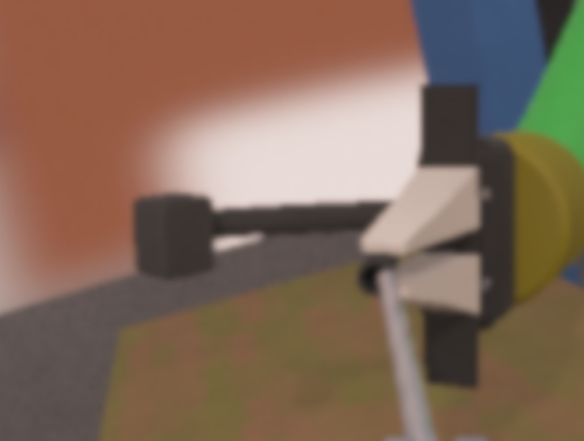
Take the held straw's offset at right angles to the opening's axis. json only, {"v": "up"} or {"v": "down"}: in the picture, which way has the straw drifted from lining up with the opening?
{"v": "up"}
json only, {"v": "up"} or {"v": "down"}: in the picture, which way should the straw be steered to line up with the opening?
{"v": "down"}
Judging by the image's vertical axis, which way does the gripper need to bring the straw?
Down
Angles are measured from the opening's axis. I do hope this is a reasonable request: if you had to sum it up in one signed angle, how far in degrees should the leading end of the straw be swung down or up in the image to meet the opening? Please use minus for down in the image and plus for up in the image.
-8°
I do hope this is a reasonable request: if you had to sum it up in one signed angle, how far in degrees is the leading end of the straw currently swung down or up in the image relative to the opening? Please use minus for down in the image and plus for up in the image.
+8°
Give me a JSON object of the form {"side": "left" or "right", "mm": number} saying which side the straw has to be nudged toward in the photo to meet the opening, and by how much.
{"side": "left", "mm": 5}
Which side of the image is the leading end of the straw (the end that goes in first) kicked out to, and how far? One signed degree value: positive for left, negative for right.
8°
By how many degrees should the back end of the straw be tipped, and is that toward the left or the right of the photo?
8°, toward the left.
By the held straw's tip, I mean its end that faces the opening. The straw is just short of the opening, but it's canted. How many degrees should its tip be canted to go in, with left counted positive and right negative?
-8°
